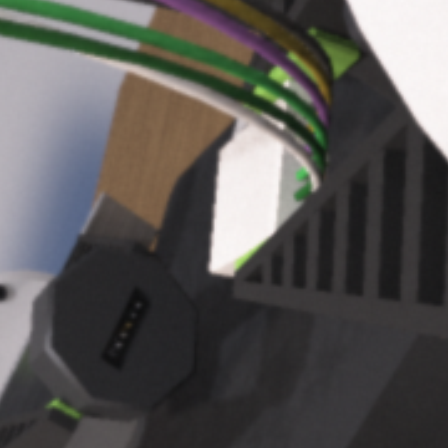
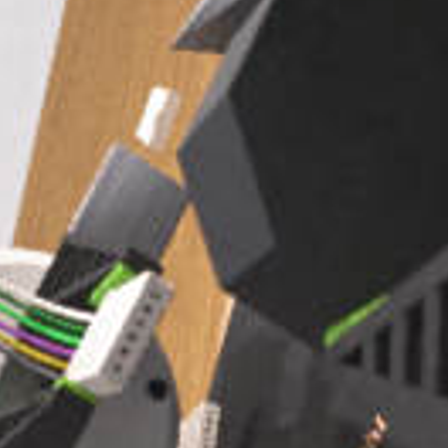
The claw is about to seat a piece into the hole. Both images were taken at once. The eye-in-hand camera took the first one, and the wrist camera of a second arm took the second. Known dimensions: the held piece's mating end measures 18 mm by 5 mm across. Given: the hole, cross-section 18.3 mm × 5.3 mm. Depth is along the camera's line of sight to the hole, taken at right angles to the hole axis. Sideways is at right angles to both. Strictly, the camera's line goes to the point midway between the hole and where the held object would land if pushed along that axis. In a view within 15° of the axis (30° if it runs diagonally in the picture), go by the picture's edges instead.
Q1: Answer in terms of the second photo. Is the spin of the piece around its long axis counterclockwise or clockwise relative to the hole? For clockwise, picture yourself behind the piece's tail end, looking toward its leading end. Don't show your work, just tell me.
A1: counterclockwise

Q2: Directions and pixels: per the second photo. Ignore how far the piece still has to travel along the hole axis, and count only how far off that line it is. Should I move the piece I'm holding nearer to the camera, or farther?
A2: I should move it farther.

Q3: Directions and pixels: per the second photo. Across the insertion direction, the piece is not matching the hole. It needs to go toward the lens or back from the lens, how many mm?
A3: Back from the lens, 3.4 mm.

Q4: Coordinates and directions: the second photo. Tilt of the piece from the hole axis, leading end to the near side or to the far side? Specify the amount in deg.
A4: 5° to the near side

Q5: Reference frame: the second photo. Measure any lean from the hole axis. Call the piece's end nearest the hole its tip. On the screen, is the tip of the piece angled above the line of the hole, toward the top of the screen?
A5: No

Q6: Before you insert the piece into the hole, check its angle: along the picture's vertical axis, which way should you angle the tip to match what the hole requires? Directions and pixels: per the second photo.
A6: Up
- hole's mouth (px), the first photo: (128, 328)
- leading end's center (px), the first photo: (230, 214)
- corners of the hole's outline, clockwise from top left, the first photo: (135, 285), (156, 298), (121, 371), (99, 358)
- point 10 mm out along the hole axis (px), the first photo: (144, 316)
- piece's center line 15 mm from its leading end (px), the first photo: (271, 185)
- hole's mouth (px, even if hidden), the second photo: (337, 198)
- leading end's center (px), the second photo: (136, 330)
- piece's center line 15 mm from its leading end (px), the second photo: (111, 342)
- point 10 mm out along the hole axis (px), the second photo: (299, 228)
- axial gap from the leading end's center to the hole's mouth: 60.6 mm
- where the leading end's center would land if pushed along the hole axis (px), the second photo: (296, 190)
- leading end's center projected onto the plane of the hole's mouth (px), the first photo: (109, 315)

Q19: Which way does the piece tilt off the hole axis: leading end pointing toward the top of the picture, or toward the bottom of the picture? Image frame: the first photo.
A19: up

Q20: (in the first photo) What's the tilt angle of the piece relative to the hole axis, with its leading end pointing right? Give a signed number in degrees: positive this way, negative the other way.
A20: +3

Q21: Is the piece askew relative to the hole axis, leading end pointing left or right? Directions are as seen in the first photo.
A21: right
